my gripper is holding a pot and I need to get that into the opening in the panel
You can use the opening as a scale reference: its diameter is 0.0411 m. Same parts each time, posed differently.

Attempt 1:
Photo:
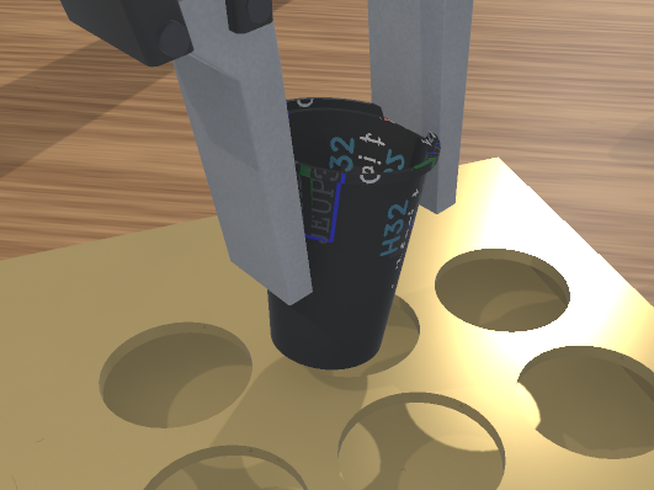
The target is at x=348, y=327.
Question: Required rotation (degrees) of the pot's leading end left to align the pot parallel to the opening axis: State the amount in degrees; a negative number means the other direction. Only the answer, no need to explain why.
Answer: -7
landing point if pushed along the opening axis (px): x=327, y=357

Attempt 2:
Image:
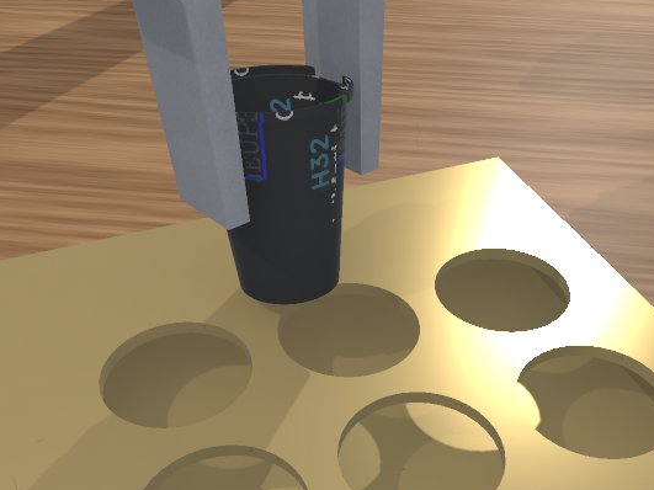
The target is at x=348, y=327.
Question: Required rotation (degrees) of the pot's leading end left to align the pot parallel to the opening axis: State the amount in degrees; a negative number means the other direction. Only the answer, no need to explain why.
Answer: 1
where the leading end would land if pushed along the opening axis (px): x=290, y=289

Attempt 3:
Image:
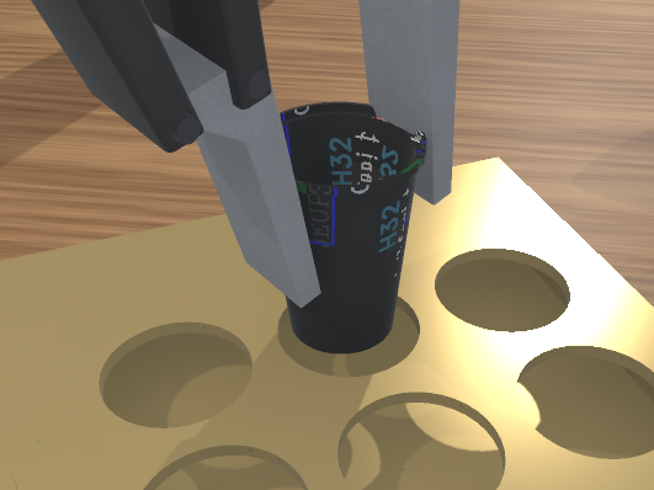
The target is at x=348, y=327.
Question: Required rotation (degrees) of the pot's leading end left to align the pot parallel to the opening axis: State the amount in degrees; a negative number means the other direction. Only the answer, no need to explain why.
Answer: 0
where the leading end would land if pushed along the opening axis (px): x=342, y=320
